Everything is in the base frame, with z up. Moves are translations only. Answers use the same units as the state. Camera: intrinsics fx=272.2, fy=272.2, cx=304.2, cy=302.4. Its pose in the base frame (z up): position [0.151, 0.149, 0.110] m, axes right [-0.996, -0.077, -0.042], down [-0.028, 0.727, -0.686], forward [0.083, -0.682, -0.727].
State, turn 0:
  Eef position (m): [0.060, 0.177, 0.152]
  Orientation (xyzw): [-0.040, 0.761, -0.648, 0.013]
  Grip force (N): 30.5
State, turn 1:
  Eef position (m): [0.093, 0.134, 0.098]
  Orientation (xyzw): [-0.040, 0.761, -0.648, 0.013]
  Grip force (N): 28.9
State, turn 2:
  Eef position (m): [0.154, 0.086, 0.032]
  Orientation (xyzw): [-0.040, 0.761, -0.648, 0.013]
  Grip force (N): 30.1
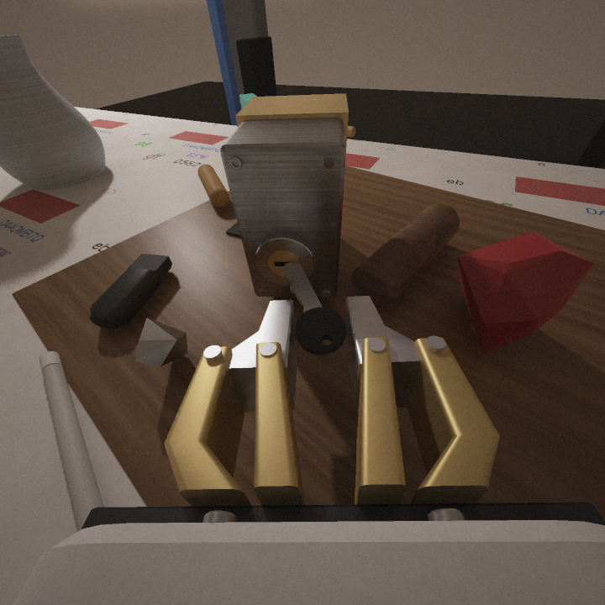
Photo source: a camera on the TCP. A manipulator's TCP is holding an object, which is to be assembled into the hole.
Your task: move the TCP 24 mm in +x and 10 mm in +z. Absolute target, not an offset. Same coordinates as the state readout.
[0.178, 0.086, 0.042]
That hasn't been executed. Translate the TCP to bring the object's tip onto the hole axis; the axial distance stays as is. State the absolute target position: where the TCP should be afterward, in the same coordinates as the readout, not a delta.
[0.156, 0.086, 0.032]
